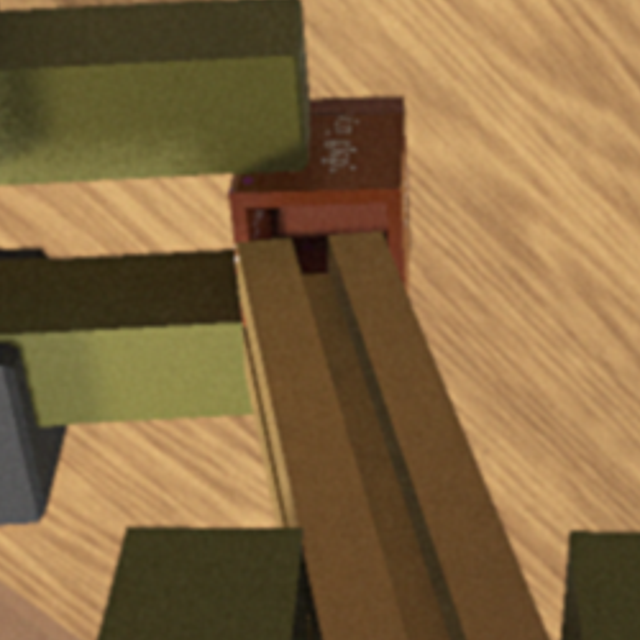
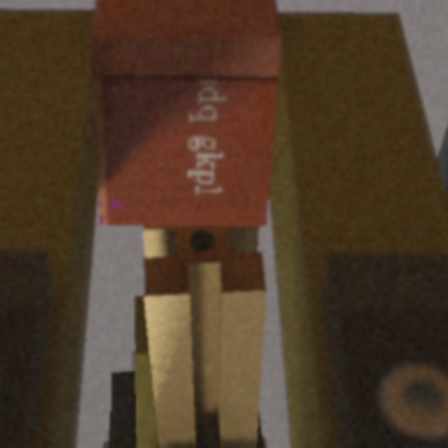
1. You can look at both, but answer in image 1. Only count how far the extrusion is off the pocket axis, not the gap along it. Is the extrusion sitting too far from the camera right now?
No
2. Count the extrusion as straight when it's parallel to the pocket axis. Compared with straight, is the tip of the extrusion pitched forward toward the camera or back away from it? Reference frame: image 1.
The tip is pitched back away from the camera.
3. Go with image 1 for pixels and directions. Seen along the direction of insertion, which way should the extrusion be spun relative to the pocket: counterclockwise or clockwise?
It should be spun counterclockwise.
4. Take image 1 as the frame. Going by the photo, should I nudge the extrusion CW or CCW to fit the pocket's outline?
Nudge it 2° CCW.
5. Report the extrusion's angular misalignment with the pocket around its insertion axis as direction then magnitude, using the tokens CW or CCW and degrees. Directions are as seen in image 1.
CW 2
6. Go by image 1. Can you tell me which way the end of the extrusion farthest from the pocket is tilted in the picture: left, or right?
Right
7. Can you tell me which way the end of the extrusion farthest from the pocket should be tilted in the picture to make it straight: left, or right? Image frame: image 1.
Left
